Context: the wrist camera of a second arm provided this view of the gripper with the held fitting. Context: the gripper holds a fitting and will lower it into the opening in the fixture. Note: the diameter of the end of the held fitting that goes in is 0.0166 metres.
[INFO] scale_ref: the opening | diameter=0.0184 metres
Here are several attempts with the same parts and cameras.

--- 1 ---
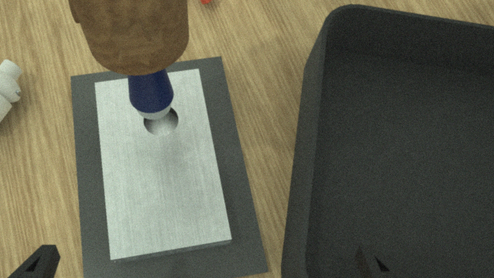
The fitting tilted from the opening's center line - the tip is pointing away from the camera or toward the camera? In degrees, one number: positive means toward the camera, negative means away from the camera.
7
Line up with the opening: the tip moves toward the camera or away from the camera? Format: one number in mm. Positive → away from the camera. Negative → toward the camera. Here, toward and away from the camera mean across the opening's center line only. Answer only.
2.7
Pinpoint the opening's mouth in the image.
[160, 120]
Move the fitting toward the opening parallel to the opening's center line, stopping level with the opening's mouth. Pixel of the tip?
[158, 125]
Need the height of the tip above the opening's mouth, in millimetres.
20.4

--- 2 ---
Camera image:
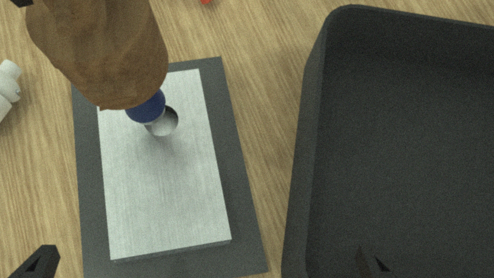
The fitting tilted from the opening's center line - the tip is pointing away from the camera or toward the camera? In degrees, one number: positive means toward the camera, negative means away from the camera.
-3
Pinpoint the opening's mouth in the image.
[160, 120]
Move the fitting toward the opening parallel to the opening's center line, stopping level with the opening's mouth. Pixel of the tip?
[151, 121]
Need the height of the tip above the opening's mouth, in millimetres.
11.8

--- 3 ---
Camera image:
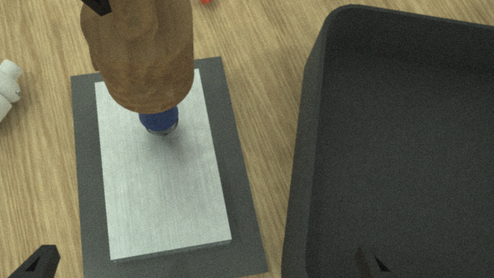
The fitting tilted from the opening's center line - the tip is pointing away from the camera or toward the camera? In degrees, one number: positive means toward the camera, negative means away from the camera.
0
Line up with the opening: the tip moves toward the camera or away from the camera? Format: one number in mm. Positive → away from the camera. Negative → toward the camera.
0.3
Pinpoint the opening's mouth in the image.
[160, 120]
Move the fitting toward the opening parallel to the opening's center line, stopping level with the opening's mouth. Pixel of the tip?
[160, 120]
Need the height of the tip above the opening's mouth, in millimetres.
0.2

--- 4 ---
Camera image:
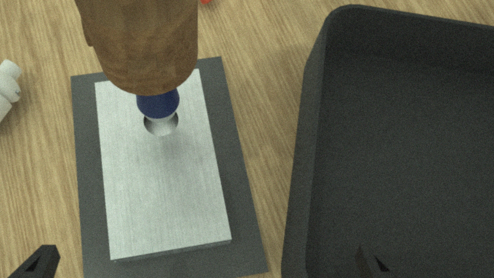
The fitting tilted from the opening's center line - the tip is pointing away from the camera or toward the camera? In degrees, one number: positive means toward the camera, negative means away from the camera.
0
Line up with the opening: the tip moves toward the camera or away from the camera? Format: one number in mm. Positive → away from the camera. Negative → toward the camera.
1.6
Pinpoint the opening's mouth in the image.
[160, 120]
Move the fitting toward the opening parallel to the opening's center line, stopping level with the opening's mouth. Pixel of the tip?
[162, 122]
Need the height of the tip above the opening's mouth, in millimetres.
15.5

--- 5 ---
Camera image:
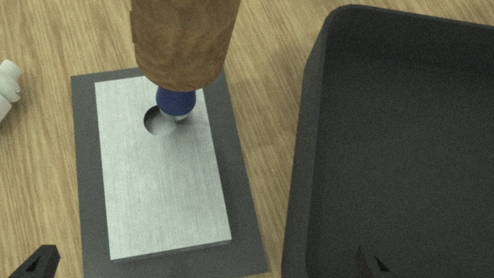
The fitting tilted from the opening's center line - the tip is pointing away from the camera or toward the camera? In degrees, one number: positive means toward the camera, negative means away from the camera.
1
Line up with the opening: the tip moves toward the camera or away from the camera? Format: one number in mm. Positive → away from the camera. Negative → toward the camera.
-3.8
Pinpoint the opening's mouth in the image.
[160, 120]
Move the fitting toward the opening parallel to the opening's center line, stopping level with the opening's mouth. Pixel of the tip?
[175, 111]
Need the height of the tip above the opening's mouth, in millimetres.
4.7

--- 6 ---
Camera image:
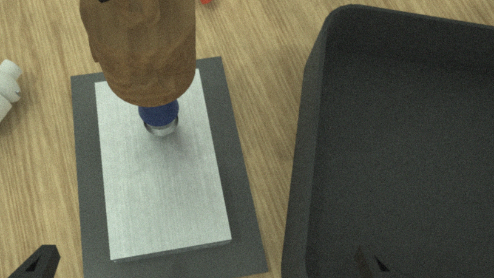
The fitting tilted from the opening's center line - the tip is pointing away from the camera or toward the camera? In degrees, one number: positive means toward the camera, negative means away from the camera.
0
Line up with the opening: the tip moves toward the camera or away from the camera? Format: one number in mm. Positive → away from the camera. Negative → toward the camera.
0.0
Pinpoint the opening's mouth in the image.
[160, 120]
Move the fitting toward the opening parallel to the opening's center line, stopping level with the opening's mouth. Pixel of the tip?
[160, 120]
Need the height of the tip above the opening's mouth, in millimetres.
4.5

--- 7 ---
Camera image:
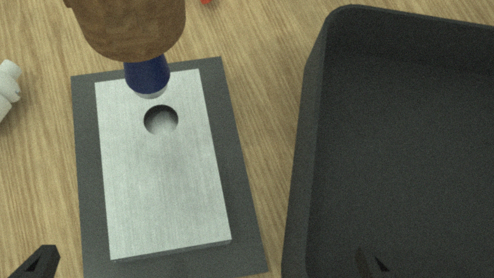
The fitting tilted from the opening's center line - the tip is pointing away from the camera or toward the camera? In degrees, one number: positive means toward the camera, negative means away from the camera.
0
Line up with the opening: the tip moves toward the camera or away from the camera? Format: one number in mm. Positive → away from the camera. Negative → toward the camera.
-4.9
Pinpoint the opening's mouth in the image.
[160, 120]
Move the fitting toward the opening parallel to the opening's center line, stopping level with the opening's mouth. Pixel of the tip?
[156, 112]
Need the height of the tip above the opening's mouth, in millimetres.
27.0

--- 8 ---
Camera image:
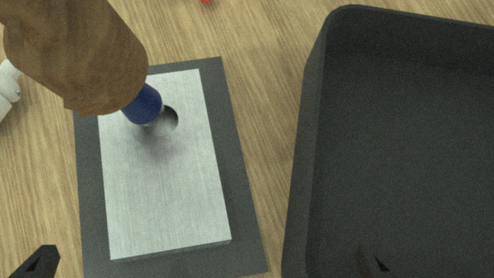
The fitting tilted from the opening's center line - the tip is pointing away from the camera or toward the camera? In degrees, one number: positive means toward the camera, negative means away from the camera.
-2
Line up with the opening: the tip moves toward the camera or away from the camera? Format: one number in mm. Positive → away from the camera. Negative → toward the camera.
-3.0
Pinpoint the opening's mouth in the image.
[160, 120]
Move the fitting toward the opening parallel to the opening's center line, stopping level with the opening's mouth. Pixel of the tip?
[151, 116]
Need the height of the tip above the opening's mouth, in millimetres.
5.7
